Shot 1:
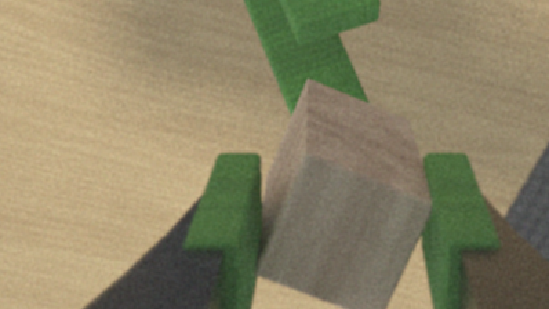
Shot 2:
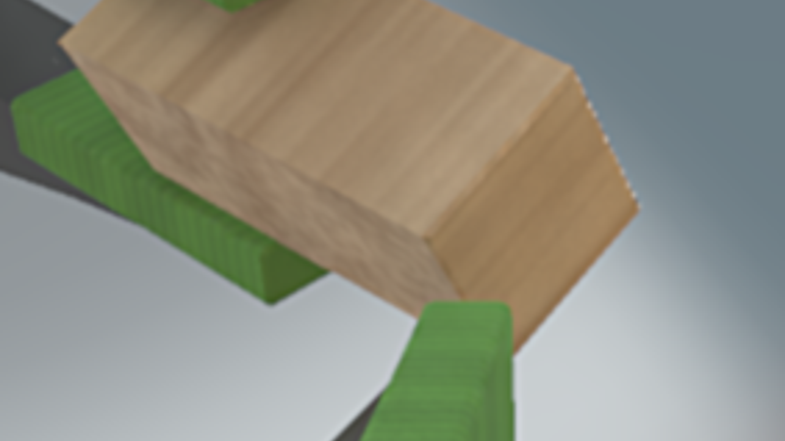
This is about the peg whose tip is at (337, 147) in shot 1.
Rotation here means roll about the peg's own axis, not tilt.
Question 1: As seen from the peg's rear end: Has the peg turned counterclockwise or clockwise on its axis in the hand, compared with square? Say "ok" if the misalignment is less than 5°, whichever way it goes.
clockwise
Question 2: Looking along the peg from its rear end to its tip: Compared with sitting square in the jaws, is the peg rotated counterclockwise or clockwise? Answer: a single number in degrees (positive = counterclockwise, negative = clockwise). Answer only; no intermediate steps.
-23
